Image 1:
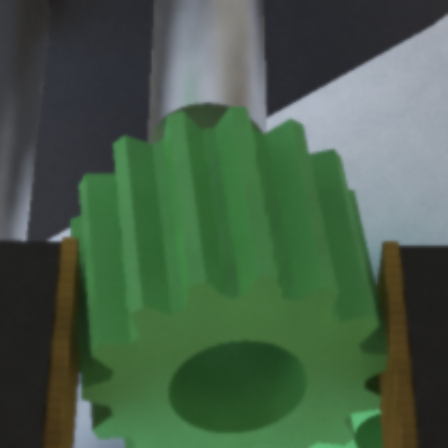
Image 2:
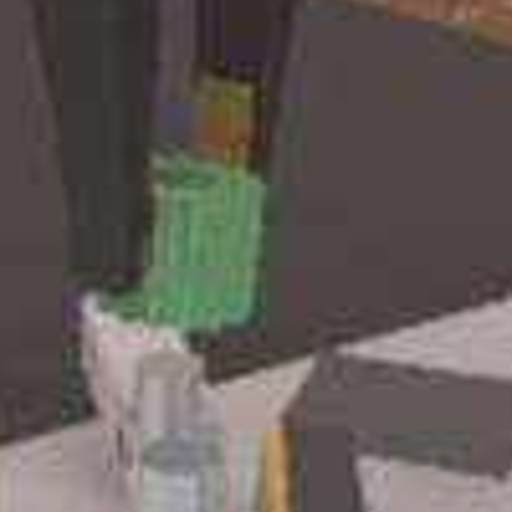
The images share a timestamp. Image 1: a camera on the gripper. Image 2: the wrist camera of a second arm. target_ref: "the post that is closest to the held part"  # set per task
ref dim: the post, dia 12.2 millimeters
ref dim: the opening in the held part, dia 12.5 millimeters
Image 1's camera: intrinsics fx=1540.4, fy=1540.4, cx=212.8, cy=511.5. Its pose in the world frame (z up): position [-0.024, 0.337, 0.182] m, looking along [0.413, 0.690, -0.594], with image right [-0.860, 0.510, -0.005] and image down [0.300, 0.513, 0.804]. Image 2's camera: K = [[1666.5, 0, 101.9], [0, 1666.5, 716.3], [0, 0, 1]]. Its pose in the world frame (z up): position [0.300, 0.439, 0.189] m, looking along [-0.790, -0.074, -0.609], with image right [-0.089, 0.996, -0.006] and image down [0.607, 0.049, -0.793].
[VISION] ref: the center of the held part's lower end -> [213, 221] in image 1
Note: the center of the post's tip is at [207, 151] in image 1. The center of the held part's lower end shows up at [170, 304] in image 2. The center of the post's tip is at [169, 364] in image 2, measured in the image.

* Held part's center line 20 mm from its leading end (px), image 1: [236, 375]
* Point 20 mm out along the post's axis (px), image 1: [205, 292]
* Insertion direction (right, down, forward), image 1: [0.00, -0.80, 0.59]
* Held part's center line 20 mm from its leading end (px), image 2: [180, 186]
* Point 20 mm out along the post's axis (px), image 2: [171, 254]
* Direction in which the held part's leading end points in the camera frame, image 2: [-0.06, 0.84, 0.54]
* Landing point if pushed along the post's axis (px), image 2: [169, 362]
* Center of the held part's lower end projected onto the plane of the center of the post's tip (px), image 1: [214, 147]
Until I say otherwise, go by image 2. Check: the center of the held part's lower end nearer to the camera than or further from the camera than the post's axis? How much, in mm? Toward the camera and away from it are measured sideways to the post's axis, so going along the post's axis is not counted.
Further, 1 mm
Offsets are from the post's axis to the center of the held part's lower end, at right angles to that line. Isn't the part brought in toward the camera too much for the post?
No
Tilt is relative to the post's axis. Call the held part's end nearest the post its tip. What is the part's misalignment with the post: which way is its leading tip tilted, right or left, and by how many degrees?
Left, 3 degrees
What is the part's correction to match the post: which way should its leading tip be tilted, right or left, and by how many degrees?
Right, 3 degrees
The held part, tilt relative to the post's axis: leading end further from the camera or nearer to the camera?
Nearer
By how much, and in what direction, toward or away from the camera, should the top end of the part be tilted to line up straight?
5° toward the camera
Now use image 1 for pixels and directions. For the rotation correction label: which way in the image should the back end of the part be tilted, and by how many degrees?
Left, 6°
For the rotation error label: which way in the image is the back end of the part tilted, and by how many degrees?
Right, 6°
